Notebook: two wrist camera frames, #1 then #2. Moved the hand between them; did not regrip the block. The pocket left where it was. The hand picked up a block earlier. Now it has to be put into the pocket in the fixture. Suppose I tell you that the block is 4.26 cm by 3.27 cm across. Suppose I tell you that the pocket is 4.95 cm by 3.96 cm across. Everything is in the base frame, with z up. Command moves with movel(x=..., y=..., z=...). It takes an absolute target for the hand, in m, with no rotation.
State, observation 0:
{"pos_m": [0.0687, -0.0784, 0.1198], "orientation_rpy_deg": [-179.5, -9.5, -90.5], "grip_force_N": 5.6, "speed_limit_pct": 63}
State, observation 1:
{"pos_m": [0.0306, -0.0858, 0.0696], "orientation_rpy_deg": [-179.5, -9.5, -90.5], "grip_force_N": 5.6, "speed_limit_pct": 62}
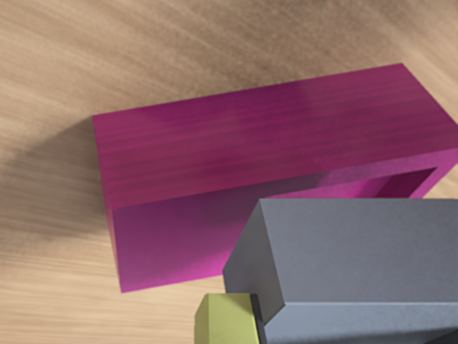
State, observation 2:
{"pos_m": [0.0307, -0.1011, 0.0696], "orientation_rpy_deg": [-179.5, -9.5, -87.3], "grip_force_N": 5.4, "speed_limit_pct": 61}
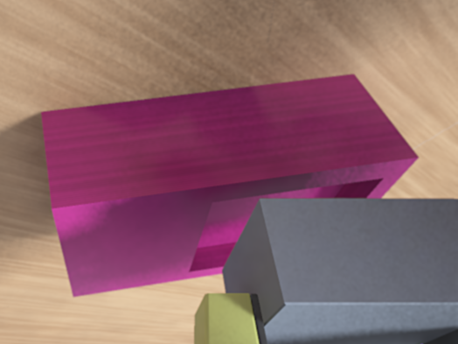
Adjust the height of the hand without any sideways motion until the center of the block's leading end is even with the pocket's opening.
movel(x=0.0307, y=-0.1011, z=0.0536)
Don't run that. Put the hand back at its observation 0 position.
movel(x=0.0687, y=-0.0784, z=0.1198)
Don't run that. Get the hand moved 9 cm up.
movel(x=0.0307, y=-0.1011, z=0.1596)
